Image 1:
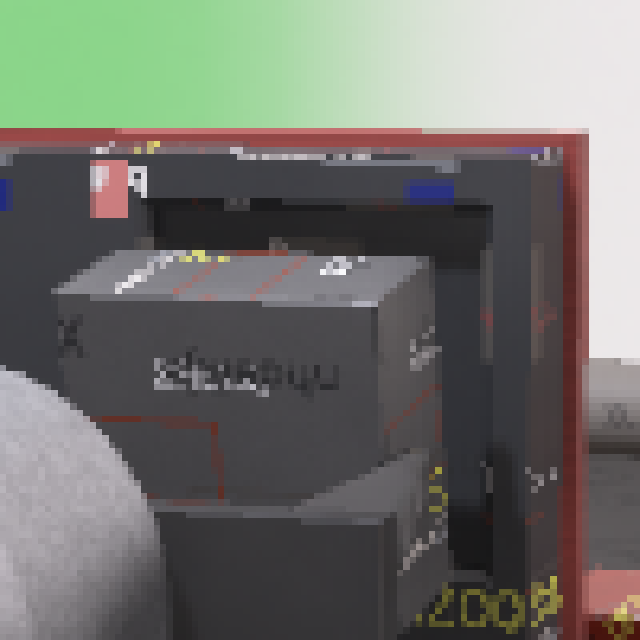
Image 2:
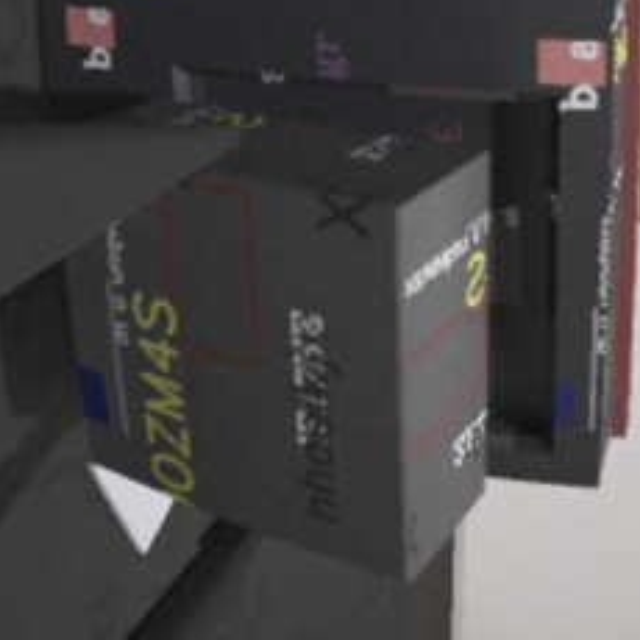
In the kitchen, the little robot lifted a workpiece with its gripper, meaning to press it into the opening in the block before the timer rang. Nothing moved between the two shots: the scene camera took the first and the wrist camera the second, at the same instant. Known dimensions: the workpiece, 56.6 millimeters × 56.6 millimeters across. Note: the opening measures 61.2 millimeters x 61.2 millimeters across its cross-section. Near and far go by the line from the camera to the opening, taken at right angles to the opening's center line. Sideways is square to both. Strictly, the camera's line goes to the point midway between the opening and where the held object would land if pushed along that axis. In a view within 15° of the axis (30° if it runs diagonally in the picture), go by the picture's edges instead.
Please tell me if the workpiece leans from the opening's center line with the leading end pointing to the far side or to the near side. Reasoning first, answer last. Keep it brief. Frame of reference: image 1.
Leading end at [286, 413]
20 mm back along its center line: [240, 451]
If it were straight, that would be at [243, 430]
The difference has a component of 11.1 px to the far side
At about 5.56 px/mm, that's 11.1 / 5.56 = 2.0 mm
Its back end leans asin(2.0 / 20) = 6° that way, so its leading end points to the near side
Final answer: Near side
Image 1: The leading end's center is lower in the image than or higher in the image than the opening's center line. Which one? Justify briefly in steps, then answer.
Leading end at [286, 413], opening at [312, 389]
Gap along the axis ≈ 11.9 mm
Pushed straight in, it lands at [310, 403]
Its miss has a component of 12.7 px toward the bottom of the picture
Scale that way ≈ 5.76 px/mm
Offset = 12.7 / 5.76 = 2.2 mm
Final answer: Lower
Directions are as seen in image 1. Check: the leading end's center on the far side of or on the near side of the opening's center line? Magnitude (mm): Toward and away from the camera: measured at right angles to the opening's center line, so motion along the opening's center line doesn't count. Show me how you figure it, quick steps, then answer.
Image 1: leading end at [286, 413], opening at [312, 389]
Image 2: leading end at [319, 296], opening at [359, 269]
Let g be the gap along the axis, d the offset away from image 1's camera, and s the offset downward in image 1
s ≈ 2.2 mm
In image 1 it looks 5.6 mm out along the axis: 0.37 g + 0.93 d - 0.01 s = 5.6
In image 2 it looks 7.4 mm out along the axis: 0.53 g - 0.44 d + 0.73 s = 7.4
Solving: g = 12.0 mm, d = 1.3 mm
Final answer: 1.3 mm to the far side
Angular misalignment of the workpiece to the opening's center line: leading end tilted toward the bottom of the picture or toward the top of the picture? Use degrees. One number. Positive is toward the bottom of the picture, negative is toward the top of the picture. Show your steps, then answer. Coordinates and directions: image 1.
Leading end at [286, 413]
20 mm back along its center line: [240, 451]
If it were straight, that would be at [243, 430]
The difference has a component of 18.5 px toward the bottom of the picture
At about 6.08 px/mm, that's 18.5 / 6.08 = 3.0 mm
Its back end leans asin(3.0 / 20) = 9° that way, so its leading end points toward the top of the picture
Final answer: -9
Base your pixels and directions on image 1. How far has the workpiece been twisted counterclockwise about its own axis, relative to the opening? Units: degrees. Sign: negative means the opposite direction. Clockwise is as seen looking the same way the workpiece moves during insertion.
0
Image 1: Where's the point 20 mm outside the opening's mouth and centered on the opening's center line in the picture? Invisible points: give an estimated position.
[271, 405]
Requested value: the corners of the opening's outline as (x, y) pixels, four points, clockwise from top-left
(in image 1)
[146, 209], [481, 215], [480, 572], [154, 552]
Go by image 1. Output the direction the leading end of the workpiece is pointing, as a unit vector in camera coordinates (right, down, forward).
[0.39, -0.39, 0.84]
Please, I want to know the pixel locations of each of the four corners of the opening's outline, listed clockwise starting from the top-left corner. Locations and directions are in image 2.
[182, 76], [547, 106], [542, 445], [210, 392]
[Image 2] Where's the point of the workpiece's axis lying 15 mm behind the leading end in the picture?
[264, 332]
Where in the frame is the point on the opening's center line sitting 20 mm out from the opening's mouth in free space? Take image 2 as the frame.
[315, 322]
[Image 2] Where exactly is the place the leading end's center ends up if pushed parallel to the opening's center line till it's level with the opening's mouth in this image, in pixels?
[345, 266]
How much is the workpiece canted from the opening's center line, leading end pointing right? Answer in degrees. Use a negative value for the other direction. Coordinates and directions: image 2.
9
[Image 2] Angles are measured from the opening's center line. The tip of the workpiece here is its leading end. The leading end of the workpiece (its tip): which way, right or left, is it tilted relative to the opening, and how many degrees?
Right, 9°
